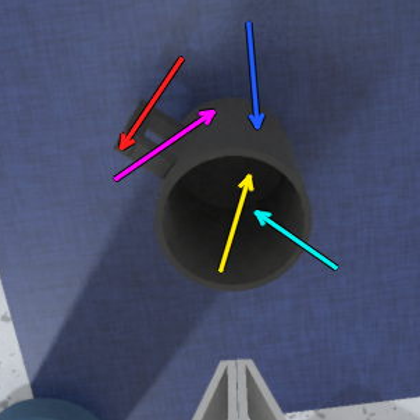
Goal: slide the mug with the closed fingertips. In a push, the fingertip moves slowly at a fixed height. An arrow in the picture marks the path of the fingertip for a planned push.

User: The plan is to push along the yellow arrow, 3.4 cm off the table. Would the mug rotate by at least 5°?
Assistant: Yes.

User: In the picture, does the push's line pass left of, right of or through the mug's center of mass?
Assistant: Right of it

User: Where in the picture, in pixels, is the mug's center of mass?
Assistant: (222, 174)

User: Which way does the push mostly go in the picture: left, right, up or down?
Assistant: up

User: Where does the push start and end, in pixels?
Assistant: From (220, 270) to (249, 176)
